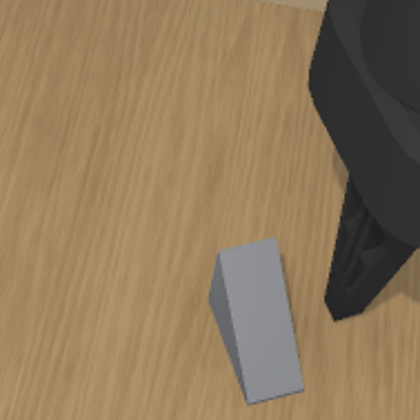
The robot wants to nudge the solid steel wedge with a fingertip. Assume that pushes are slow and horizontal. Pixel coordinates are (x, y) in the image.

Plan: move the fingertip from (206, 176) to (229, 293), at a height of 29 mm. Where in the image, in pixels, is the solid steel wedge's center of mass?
(252, 313)

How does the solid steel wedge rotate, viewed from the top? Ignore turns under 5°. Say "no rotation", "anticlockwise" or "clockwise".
anticlockwise
